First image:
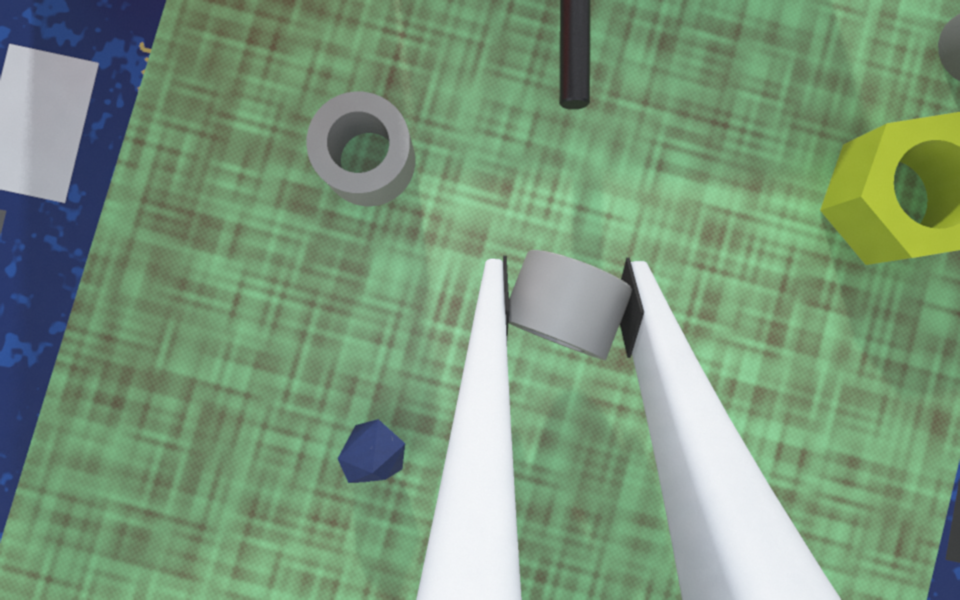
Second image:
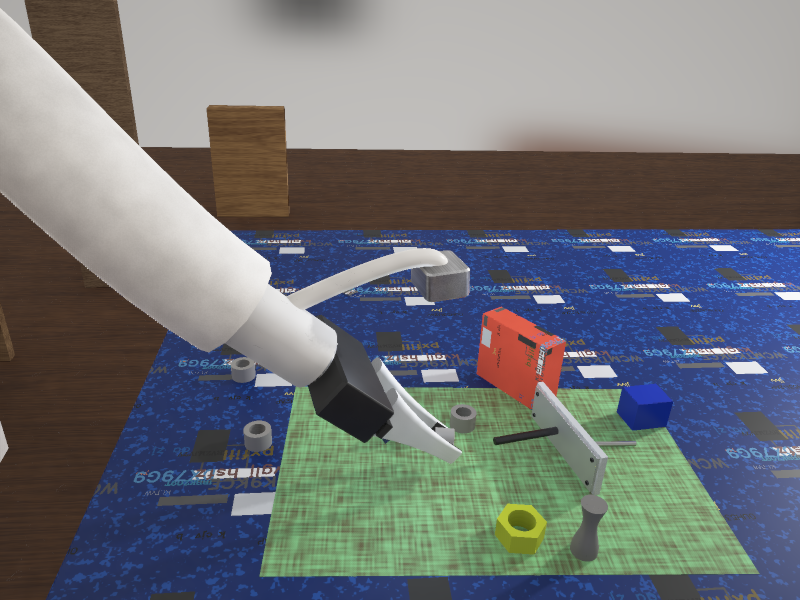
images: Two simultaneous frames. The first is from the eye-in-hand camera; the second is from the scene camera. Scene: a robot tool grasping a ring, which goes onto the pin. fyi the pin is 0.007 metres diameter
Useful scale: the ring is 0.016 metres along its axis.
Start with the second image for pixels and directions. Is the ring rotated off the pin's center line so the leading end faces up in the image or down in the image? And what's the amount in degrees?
down, 14 degrees
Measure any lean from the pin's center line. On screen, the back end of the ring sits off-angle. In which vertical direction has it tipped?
Up
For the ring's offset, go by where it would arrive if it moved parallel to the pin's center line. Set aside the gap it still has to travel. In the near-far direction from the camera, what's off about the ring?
It's too near the camera.
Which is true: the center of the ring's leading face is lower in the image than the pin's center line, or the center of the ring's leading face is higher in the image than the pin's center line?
higher
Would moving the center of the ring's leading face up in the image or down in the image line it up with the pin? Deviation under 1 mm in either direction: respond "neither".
down
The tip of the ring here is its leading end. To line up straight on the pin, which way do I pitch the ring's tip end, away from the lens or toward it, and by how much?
Away from the lens, 15°
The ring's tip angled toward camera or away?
toward
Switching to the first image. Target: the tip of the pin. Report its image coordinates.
[574, 104]
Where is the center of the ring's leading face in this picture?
[579, 271]
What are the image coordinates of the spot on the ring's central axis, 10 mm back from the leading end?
[562, 314]
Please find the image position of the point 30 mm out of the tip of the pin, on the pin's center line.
[573, 235]
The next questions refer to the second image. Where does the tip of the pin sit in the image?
[494, 441]
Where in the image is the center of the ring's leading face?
[453, 443]
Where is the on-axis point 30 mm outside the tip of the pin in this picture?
[462, 447]
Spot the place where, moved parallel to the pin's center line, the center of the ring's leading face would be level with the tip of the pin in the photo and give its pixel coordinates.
[495, 435]
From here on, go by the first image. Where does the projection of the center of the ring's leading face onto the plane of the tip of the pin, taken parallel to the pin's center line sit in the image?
[580, 94]
